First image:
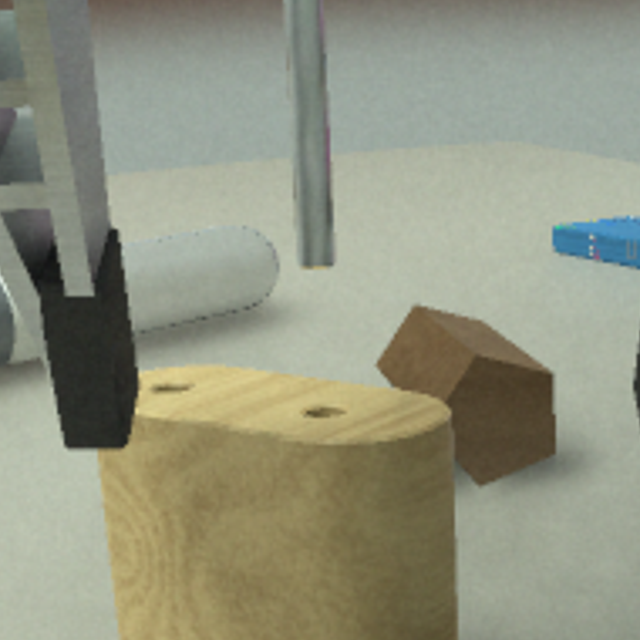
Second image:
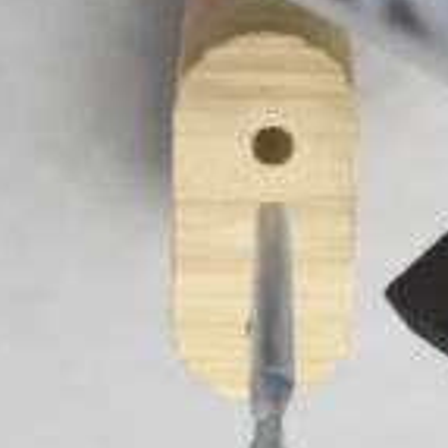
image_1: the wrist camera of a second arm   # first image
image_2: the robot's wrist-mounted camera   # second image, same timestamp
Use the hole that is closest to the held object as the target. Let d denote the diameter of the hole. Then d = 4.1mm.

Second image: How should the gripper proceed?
It's lined up and straight, so guide it straight in.
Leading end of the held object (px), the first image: (316, 267)
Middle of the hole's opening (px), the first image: (325, 410)
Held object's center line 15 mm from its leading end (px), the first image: (308, 104)
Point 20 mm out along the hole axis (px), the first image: (312, 199)
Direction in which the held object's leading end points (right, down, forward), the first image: [0.04, 0.93, 0.35]
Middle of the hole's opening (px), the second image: (272, 147)
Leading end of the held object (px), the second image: (272, 217)
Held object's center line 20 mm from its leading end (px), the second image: (272, 343)
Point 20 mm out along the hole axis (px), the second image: (272, 254)
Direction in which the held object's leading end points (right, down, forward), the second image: [0.00, -0.31, 0.95]
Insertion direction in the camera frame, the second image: [0.00, -0.32, 0.95]
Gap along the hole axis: 14 mm
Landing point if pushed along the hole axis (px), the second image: (272, 147)
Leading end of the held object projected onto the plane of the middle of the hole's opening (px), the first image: (325, 410)
